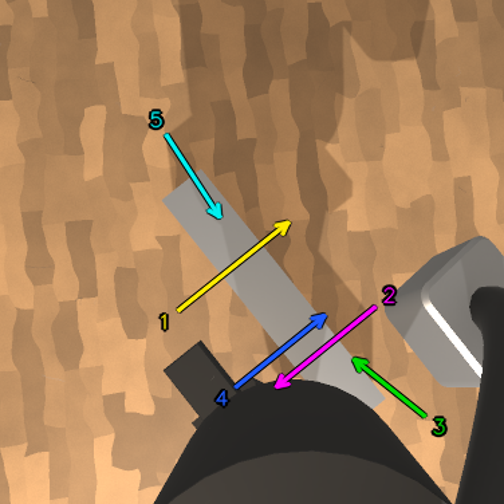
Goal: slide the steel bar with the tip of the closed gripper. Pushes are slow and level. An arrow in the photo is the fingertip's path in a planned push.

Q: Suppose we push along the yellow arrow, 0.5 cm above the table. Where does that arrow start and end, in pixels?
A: From (178, 310) to (287, 222)

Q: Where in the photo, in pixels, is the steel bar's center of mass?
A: (272, 298)

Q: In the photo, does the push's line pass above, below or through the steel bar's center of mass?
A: Above it

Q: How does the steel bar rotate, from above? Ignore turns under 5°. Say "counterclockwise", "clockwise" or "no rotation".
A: clockwise
